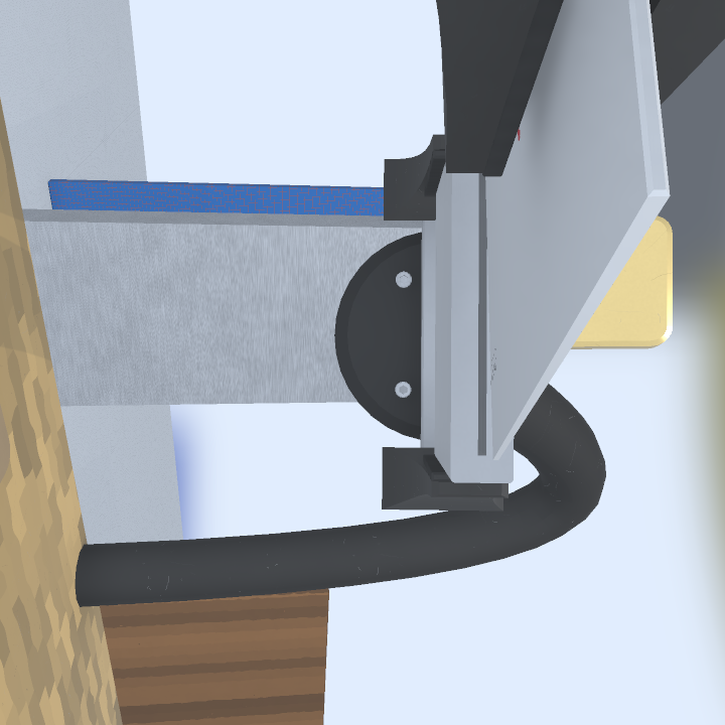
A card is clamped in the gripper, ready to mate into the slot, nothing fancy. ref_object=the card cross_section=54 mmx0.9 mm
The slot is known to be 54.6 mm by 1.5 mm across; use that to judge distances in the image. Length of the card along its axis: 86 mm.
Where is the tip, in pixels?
(491, 303)

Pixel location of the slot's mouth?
(482, 308)

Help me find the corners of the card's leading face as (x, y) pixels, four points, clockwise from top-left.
(485, 171), (490, 171), (498, 451), (492, 451)

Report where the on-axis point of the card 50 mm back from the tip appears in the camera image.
(527, 133)

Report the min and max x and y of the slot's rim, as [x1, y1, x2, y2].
[478, 166, 487, 451]

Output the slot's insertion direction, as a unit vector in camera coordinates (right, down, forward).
[0.03, 0.02, 1.00]

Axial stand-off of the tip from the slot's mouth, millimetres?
Hard to tell when looking along the axis: about 0 to 13 mm. A side view would help.

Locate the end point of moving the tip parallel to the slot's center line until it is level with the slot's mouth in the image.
(483, 308)

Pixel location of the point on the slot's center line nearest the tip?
(490, 303)

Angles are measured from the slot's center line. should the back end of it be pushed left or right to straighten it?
right

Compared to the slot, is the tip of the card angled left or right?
Right.

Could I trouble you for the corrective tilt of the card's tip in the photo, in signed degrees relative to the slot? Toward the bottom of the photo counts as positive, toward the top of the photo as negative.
-14°

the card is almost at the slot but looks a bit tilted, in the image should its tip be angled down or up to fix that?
its tip should be angled up.

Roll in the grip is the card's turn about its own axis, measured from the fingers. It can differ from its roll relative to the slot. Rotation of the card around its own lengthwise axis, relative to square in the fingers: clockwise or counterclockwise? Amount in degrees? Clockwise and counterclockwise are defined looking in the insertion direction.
clockwise, 1°

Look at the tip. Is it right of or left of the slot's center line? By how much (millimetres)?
0 mm

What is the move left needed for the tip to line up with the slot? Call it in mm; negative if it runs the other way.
0

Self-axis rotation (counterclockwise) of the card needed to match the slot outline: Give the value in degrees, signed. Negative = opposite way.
0
